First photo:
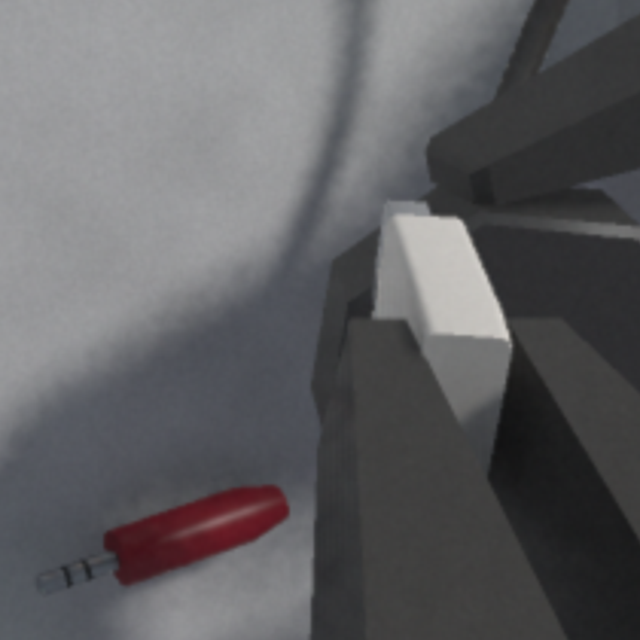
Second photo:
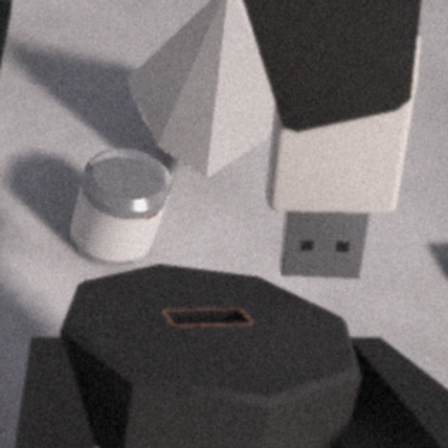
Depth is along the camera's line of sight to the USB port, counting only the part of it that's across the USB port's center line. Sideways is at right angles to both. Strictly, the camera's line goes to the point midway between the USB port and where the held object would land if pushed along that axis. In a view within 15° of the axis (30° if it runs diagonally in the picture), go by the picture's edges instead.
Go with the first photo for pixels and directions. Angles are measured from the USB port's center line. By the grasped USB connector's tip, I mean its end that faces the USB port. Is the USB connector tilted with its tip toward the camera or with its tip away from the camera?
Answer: It's tilted 3° with its tip toward the camera.
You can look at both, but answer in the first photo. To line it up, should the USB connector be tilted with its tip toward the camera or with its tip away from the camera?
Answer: Tilt it 3° with its tip away from the camera.
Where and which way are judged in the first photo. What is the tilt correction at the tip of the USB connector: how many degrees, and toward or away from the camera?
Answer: 3° away from the camera
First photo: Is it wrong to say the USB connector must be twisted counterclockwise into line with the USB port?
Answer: No
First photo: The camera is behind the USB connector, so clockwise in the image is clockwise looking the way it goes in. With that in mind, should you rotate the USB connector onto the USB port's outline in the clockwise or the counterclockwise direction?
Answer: Rotate it in the counterclockwise direction.
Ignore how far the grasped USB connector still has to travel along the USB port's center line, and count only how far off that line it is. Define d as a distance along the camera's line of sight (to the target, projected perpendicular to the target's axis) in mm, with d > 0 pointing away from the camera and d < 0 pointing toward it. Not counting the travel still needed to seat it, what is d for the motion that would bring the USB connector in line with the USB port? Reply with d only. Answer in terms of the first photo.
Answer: 23.6
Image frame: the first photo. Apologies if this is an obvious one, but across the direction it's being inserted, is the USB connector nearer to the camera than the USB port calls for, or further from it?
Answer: nearer
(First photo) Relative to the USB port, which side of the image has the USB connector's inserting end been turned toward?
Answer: Right
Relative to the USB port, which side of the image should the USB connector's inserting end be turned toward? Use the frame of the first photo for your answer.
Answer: Left
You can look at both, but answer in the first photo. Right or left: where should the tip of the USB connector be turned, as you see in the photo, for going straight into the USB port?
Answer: left
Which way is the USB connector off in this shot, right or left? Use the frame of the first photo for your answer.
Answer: It's off to the left.
